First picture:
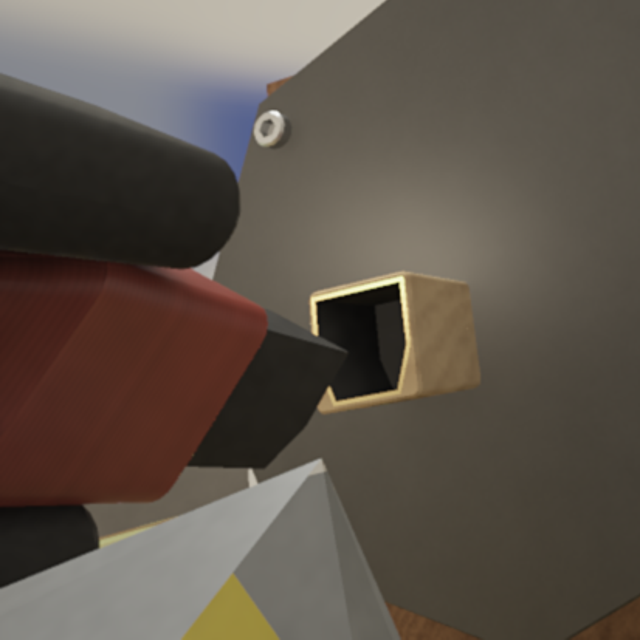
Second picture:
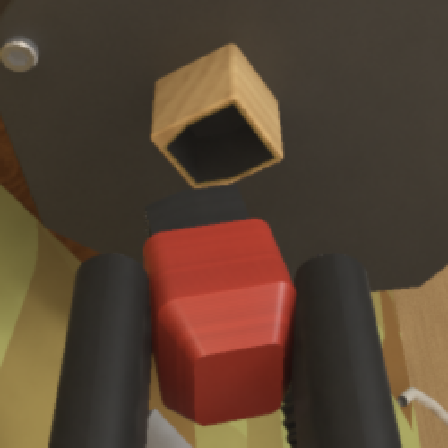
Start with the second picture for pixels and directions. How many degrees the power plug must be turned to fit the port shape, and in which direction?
32° counterclockwise

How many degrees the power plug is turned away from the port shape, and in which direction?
32° clockwise

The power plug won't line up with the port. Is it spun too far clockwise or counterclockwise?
It's spun 32° too far clockwise.

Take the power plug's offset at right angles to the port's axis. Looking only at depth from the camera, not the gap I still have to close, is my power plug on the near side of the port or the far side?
It's on the far side.

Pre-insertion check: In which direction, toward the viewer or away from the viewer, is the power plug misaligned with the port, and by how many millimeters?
Away from the viewer, 3.0 mm

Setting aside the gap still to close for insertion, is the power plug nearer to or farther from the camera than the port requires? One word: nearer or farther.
farther

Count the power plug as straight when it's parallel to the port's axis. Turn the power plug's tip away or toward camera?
toward

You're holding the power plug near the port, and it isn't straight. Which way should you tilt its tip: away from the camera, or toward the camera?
toward

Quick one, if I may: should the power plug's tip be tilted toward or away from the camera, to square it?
Toward

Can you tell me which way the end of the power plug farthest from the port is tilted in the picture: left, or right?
Right

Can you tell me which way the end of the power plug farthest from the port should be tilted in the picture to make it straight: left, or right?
Left

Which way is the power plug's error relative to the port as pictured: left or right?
Left

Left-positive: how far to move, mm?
-4.3 mm
